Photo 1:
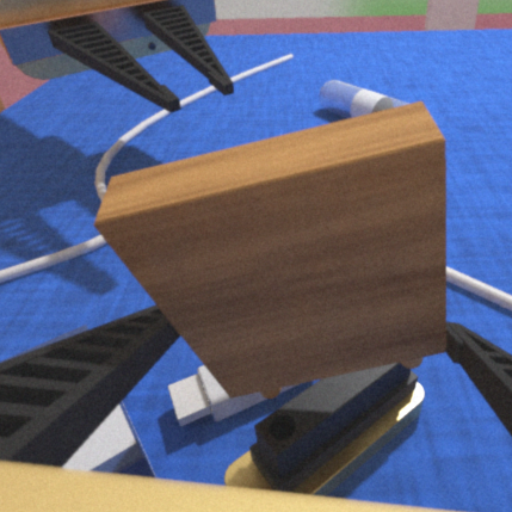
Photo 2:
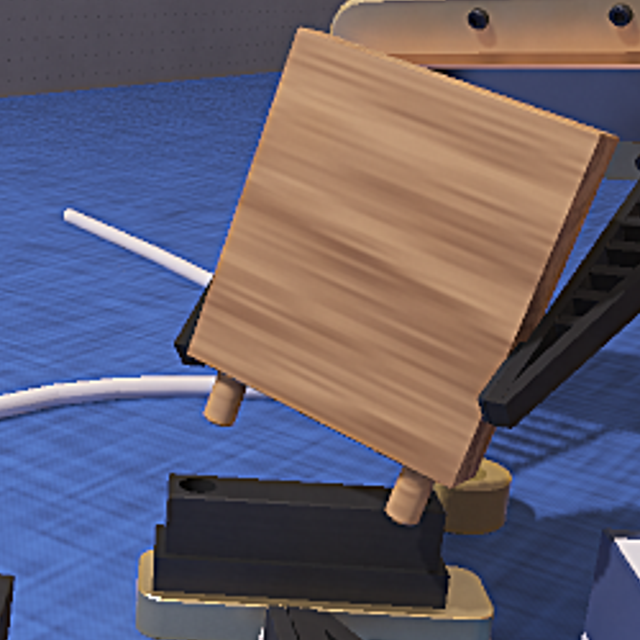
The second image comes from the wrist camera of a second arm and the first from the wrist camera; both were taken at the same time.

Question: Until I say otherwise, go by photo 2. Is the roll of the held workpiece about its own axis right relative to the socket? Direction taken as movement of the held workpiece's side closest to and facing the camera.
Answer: no

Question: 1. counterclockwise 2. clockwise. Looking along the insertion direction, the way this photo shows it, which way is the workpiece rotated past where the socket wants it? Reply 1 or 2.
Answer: 2

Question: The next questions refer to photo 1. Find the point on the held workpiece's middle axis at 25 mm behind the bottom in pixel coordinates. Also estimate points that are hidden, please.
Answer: (324, 329)

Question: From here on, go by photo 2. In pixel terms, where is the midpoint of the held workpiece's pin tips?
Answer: (306, 467)

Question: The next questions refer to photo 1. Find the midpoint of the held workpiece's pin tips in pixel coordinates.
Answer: (340, 374)

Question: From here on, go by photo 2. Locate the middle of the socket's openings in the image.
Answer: (304, 491)

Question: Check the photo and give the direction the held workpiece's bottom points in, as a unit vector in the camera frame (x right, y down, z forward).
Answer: [-0.30, 0.90, 0.31]

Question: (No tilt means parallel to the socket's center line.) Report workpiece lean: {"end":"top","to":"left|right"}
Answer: {"end":"top","to":"right"}

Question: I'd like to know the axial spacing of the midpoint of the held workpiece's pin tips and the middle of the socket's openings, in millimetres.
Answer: 5.3

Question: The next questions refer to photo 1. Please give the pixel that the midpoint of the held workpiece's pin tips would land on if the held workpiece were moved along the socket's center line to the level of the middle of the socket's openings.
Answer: (340, 384)

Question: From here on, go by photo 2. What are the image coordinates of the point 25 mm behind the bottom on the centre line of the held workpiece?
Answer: (349, 354)

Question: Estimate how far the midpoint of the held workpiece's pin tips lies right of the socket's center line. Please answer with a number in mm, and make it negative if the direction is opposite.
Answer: -0.3

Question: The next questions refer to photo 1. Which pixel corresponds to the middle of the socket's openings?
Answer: (340, 385)

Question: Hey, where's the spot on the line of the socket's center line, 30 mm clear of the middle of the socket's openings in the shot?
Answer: (341, 317)

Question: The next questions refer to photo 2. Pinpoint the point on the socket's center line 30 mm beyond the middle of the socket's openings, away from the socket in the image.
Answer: (319, 350)

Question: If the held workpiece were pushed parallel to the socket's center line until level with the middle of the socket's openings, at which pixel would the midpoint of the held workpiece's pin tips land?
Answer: (303, 492)

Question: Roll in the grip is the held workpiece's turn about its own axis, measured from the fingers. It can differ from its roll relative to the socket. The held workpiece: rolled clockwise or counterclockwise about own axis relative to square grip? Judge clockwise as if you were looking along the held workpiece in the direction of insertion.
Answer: counterclockwise
